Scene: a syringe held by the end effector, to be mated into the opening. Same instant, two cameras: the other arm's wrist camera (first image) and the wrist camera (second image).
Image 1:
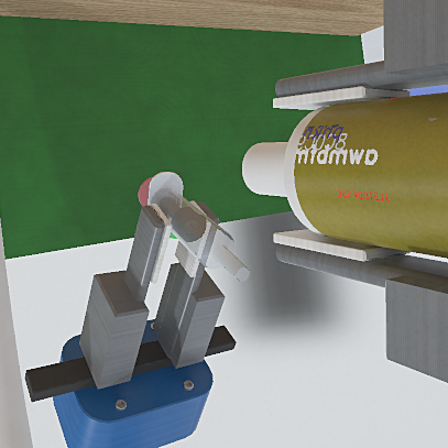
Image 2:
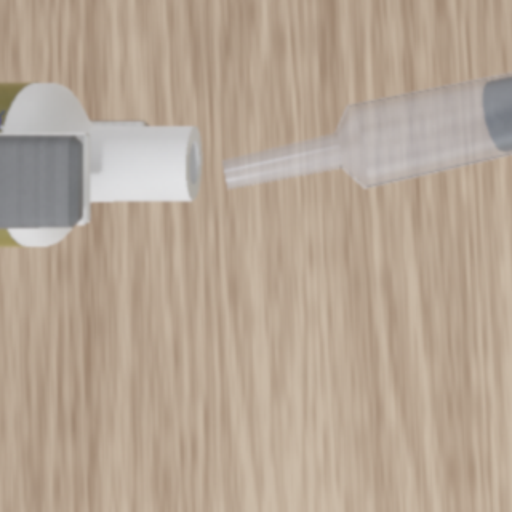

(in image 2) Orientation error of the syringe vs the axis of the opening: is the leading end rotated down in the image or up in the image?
down
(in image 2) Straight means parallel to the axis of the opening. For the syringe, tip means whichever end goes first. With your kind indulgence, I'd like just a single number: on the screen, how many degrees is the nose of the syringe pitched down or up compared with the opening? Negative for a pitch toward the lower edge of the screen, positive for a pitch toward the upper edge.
-12°
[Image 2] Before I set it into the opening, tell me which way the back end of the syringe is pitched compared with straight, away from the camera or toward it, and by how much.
Away from the camera by 10°
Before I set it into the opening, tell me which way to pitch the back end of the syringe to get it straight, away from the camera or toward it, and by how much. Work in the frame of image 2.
Toward the camera by 10°
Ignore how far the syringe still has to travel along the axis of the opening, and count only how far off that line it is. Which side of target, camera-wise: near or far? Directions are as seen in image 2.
Near.
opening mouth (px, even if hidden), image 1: (262, 168)
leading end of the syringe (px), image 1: (242, 274)
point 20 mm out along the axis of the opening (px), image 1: (223, 167)
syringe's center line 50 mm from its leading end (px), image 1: (188, 224)
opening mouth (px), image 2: (194, 163)
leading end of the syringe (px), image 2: (225, 174)
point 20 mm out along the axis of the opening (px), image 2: (294, 162)
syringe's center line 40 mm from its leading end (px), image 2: (460, 124)
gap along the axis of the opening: 12.1 mm
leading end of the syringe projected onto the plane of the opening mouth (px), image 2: (147, 175)
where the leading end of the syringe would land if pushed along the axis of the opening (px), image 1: (268, 282)
